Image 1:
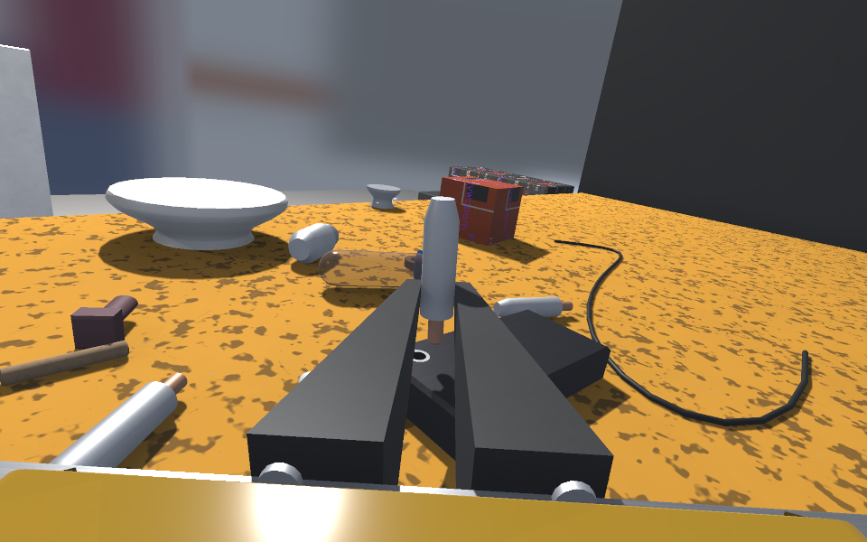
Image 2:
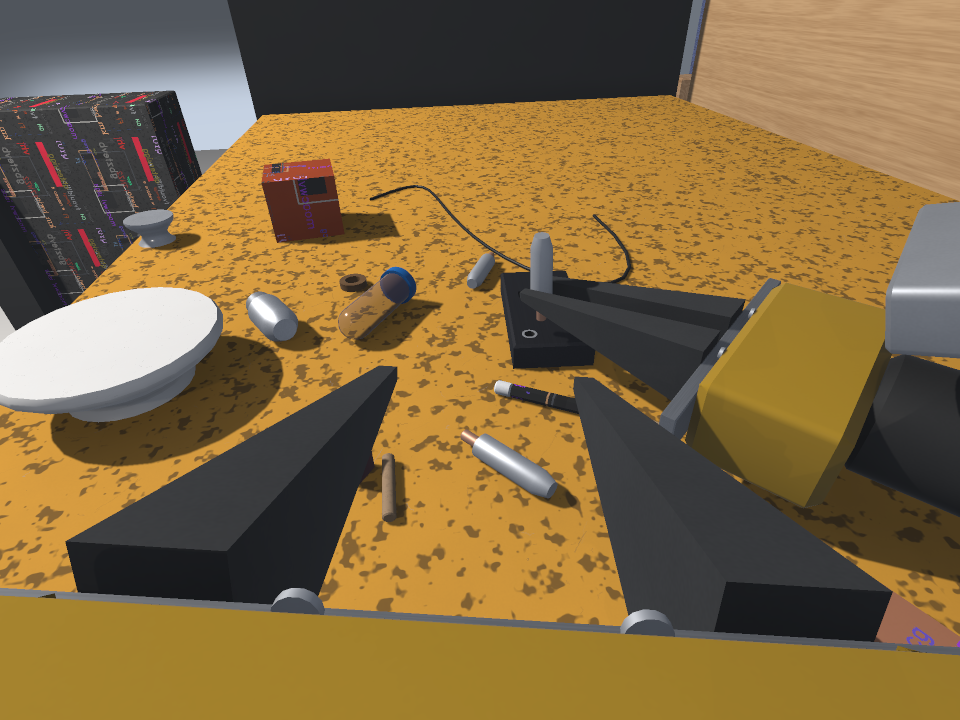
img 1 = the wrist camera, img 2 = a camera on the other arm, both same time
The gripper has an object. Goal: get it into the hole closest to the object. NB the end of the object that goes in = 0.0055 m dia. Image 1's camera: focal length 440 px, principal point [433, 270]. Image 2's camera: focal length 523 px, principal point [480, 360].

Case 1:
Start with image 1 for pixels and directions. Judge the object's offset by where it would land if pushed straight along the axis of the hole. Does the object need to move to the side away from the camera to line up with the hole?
Yes
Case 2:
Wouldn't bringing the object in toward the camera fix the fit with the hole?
No
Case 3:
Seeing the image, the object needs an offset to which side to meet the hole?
The left
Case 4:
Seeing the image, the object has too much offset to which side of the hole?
The right
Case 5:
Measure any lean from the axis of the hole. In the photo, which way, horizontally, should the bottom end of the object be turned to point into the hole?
Left
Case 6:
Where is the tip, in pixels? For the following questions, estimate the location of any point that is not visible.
[434, 342]
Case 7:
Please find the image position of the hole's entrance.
[418, 355]
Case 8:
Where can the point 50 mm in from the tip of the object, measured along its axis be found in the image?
[442, 201]
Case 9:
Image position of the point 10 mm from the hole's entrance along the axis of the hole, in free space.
[421, 331]
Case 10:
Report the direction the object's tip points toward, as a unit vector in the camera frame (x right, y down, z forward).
[-0.05, 0.95, 0.32]
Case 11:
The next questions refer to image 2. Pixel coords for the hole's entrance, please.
[529, 333]
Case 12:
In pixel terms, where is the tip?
[541, 319]
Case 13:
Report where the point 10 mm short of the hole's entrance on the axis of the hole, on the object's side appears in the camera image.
[530, 318]
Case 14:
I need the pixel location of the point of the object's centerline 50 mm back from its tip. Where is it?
[541, 237]
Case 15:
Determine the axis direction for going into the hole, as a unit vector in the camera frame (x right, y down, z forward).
[0.02, 0.82, 0.58]
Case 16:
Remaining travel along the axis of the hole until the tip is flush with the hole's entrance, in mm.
8 mm
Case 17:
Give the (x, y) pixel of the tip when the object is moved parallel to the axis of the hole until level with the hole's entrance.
[540, 332]
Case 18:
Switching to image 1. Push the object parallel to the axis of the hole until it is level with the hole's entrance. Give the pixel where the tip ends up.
[431, 363]
